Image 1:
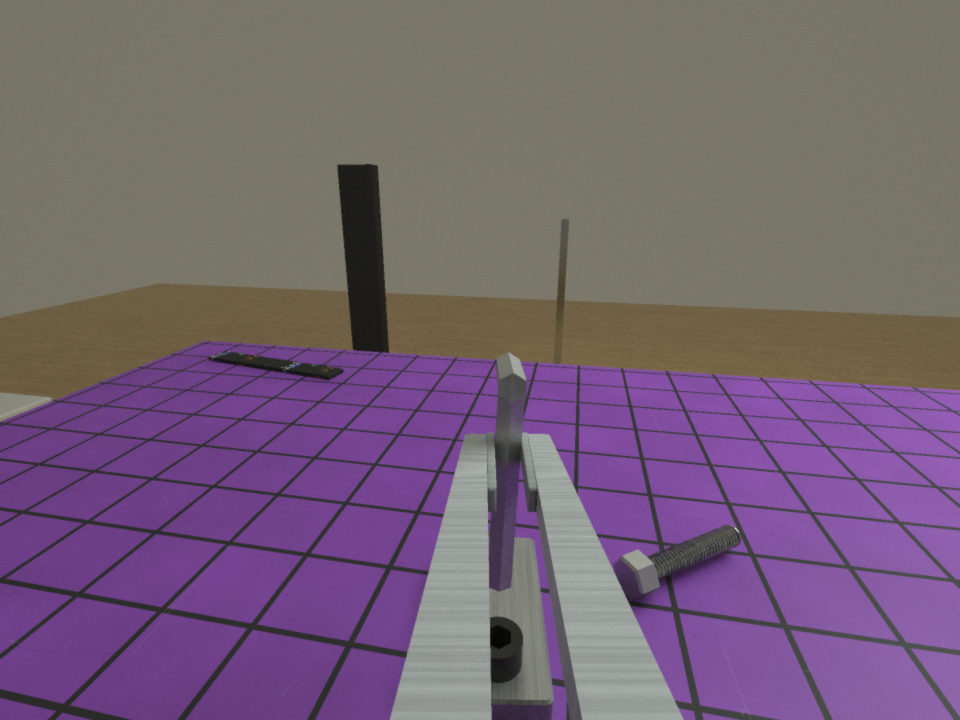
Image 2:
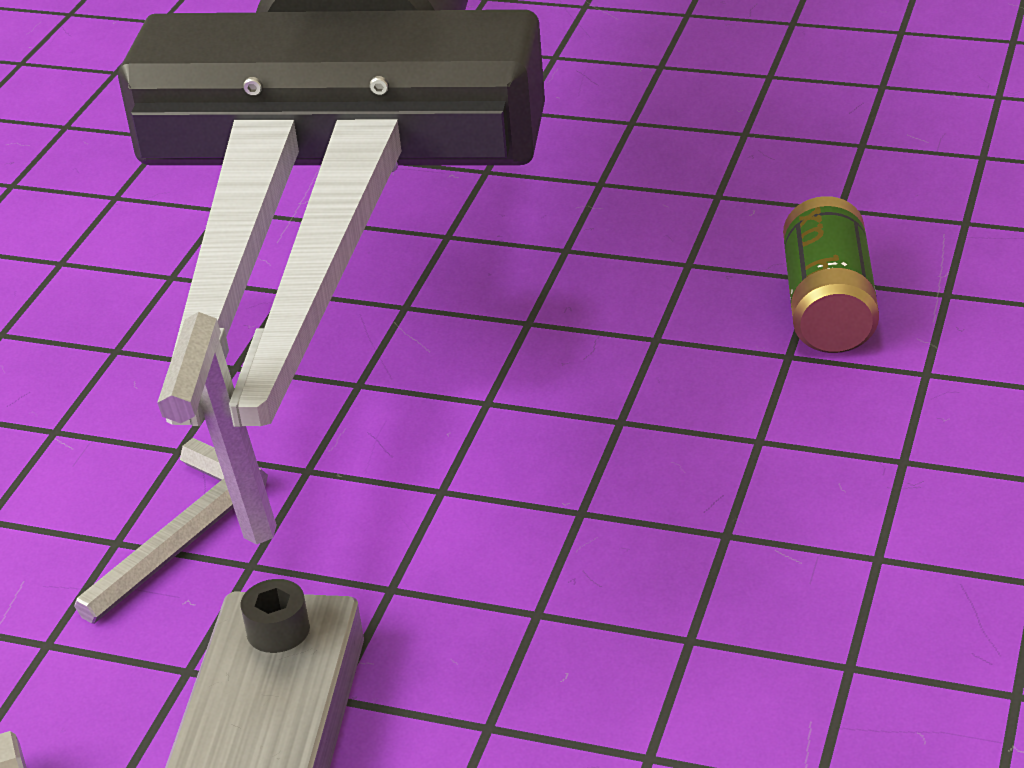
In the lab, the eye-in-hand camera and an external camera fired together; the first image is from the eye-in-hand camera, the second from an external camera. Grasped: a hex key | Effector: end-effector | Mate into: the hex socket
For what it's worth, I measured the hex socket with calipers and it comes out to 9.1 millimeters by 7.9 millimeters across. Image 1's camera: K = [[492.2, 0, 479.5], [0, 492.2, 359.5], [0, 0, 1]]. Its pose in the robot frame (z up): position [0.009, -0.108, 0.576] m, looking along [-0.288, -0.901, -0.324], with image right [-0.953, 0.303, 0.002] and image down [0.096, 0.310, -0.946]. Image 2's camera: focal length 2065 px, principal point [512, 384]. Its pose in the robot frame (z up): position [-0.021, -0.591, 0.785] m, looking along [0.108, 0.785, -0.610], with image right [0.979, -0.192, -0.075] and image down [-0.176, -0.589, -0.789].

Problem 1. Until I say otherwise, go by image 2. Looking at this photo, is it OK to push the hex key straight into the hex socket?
No. Swing the hex key's tail end 4 deg right and 5 deg farther from the camera, pivoting on its lower end. Shift the hex key 0.5 mm closer to the camera. Then guide it straight in.
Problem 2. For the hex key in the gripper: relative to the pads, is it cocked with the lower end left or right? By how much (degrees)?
3 deg right
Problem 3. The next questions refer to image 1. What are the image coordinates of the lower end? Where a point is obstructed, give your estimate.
[498, 583]
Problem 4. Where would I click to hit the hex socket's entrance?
[498, 636]
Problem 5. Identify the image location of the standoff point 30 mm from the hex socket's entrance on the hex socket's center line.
[499, 558]
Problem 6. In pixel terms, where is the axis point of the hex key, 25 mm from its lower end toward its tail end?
[503, 508]
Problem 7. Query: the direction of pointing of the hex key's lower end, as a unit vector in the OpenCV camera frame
[-0.05, 0.97, 0.23]
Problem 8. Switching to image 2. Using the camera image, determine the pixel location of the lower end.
[260, 533]
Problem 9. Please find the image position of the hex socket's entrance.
[272, 600]
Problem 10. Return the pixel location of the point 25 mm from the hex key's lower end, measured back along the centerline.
[237, 459]
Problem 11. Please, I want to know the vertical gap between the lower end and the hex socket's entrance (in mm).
21.4
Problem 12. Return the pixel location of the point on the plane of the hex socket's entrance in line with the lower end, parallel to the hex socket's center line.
[273, 598]
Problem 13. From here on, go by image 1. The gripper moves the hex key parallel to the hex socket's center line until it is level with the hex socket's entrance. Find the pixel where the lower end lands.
[497, 638]
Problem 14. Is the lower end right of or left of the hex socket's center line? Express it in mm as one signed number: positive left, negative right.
0.2
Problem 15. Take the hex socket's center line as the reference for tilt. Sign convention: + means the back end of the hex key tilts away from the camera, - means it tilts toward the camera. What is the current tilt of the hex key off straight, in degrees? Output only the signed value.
+6
